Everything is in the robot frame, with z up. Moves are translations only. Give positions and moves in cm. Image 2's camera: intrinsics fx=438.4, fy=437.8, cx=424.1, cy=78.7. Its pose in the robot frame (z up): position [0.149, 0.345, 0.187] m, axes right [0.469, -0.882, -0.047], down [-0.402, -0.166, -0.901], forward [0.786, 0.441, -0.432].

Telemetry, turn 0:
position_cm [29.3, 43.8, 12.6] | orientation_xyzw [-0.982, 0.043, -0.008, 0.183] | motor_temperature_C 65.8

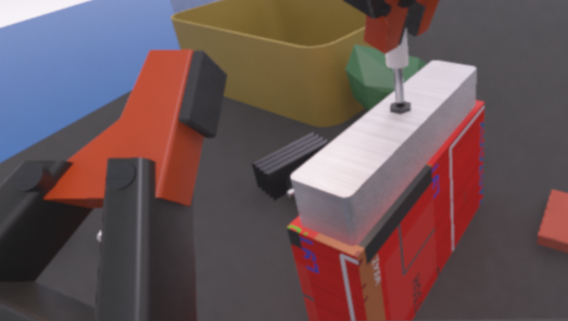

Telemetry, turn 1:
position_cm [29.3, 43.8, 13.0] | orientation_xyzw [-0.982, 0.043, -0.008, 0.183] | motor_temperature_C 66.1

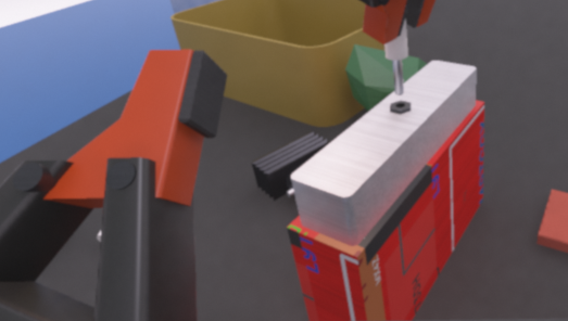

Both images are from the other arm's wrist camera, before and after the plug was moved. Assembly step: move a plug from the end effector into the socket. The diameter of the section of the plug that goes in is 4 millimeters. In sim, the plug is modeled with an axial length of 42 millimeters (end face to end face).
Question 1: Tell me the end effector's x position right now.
29.3
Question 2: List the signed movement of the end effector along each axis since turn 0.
[0.0, 0.0, 0.4]
